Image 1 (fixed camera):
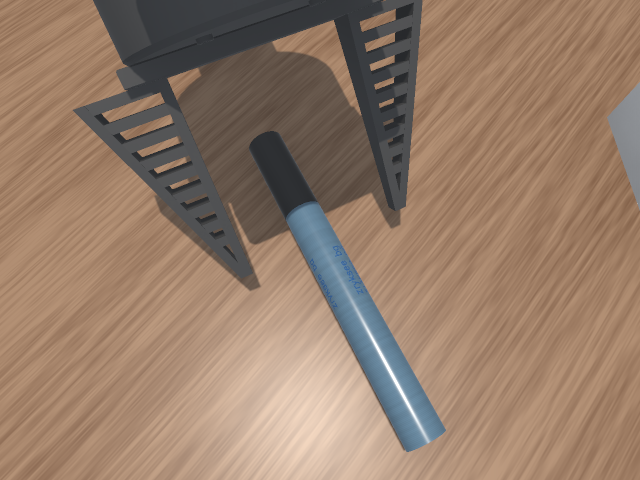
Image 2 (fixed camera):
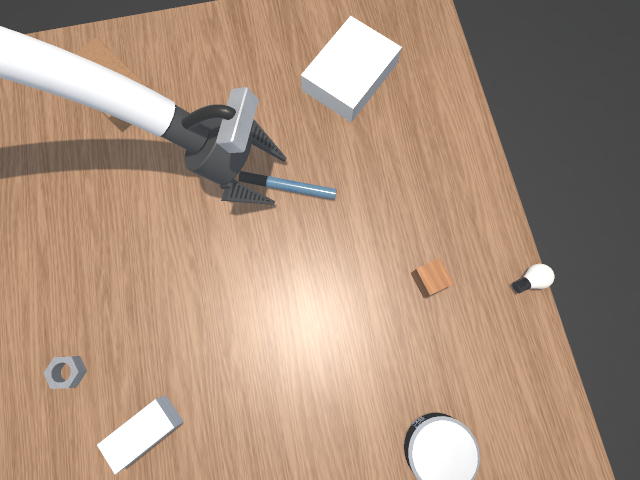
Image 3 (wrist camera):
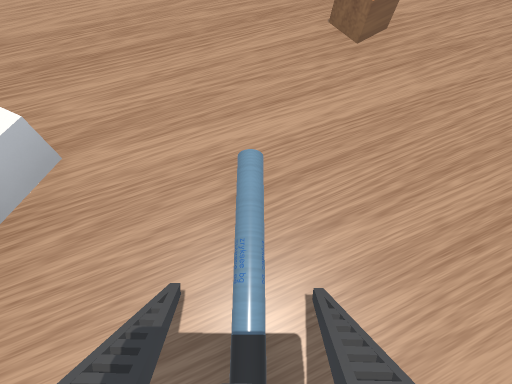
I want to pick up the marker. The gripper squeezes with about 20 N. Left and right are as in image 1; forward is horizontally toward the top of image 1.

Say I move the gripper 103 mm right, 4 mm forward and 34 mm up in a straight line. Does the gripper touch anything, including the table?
No.
